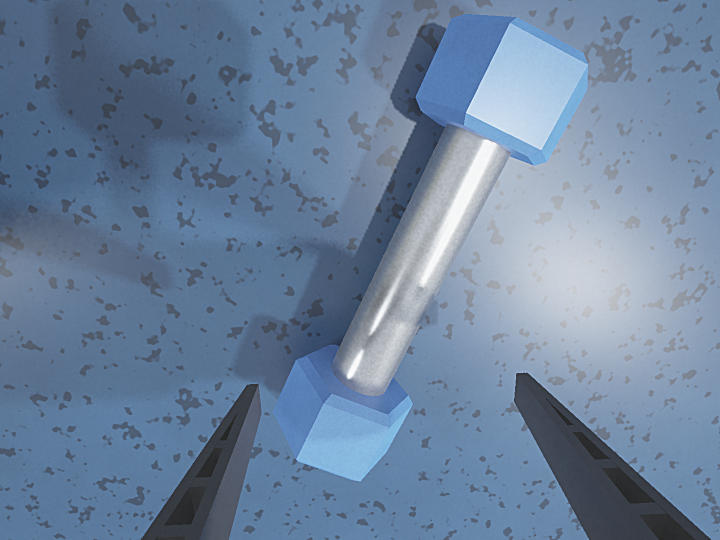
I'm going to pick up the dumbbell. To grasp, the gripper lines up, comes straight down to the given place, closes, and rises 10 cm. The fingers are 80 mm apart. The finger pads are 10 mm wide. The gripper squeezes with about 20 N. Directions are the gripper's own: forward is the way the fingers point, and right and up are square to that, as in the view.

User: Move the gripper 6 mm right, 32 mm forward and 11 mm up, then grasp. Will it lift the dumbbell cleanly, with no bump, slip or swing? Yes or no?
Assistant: No

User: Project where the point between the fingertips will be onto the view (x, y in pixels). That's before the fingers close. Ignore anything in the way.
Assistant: (397, 318)

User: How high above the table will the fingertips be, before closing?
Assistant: 27 mm

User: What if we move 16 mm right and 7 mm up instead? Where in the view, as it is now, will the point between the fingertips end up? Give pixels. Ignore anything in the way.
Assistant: (439, 372)

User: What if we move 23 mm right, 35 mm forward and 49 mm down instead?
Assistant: (437, 446)

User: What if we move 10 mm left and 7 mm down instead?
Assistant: (357, 412)

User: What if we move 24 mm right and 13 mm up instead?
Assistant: (467, 352)

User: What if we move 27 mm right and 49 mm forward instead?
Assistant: (443, 324)
